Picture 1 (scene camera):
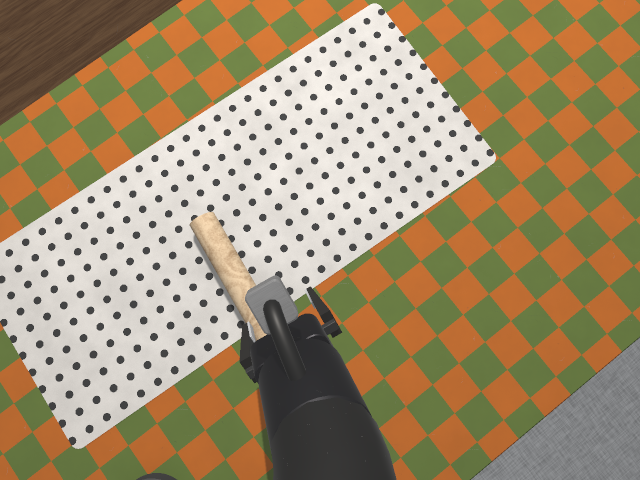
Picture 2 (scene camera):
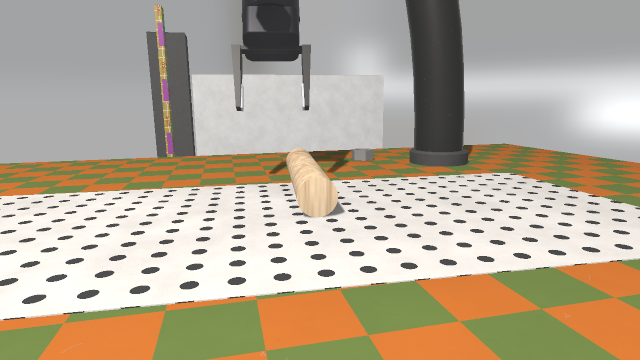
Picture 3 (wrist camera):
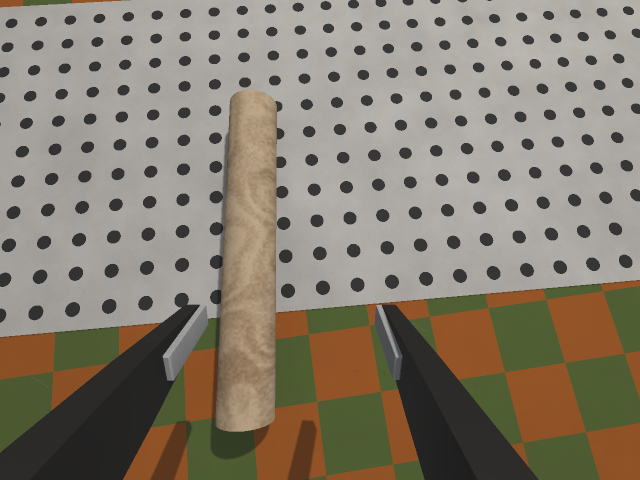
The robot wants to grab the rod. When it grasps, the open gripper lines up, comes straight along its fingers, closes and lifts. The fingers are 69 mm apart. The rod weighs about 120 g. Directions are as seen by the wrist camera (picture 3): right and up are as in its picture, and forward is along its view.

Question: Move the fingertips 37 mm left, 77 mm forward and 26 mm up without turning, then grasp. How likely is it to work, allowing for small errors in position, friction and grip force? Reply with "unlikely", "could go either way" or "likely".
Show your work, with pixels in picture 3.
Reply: Open fingertips: [195, 246] and [298, 246]
Their height above the table: 19 mm
Way in: clear.
The fingers overlap it by 21 mm from their tips.
Width at the pads: 34 mm
Once gripped, the pads press on it head-on.
Weight: about 120 g
Center of mass: [250, 244]
The pads can hold that.
Answer: likely
